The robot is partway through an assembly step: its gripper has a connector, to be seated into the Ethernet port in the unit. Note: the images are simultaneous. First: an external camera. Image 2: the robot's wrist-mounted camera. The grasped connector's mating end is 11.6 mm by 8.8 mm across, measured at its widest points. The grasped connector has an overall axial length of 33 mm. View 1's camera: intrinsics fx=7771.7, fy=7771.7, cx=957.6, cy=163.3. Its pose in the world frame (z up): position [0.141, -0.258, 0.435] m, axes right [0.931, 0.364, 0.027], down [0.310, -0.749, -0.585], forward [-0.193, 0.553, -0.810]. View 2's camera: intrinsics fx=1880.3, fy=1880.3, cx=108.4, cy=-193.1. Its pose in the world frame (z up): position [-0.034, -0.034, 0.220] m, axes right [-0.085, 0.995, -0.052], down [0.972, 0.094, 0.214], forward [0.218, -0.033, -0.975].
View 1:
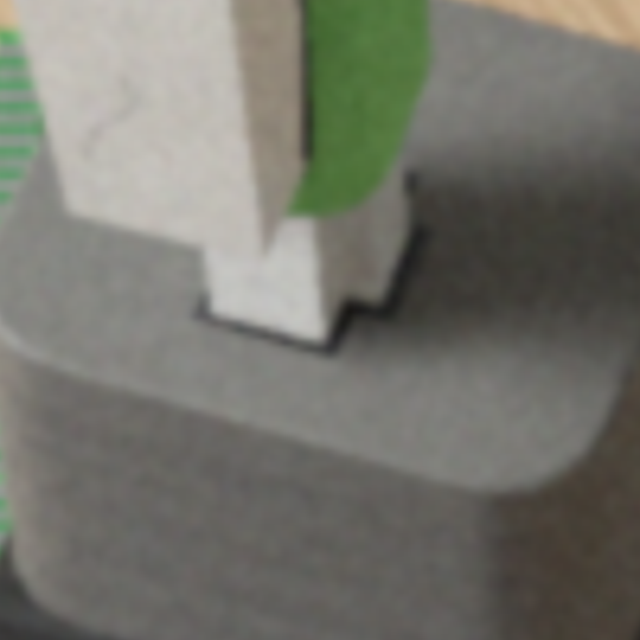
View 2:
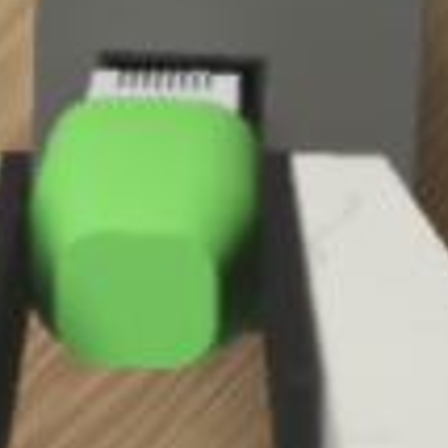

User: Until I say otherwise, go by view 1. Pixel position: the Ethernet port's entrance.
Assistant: x=307, y=245

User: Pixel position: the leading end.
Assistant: x=301, y=247

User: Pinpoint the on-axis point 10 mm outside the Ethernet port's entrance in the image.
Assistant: x=299, y=142

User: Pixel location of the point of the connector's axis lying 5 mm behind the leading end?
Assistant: x=296, y=198

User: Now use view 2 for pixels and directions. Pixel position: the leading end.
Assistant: x=166, y=110

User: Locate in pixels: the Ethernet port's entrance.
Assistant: x=180, y=103

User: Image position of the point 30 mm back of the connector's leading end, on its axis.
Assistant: x=138, y=278

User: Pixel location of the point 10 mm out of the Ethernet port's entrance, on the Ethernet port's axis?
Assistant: x=178, y=150

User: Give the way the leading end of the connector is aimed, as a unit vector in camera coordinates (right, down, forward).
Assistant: [0.09, -0.21, 0.97]

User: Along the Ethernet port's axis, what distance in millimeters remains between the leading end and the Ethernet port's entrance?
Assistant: 1.4 mm

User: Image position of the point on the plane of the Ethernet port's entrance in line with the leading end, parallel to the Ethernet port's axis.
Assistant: x=166, y=104

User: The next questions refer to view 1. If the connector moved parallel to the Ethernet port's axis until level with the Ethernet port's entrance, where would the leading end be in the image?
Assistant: x=302, y=261

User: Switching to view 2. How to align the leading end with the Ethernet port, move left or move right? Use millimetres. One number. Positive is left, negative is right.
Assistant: -1.1

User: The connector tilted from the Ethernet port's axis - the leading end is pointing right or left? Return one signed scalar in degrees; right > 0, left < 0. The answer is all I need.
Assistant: +2.2

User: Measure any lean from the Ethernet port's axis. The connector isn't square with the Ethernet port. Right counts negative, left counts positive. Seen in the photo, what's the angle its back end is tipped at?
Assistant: 2.2°
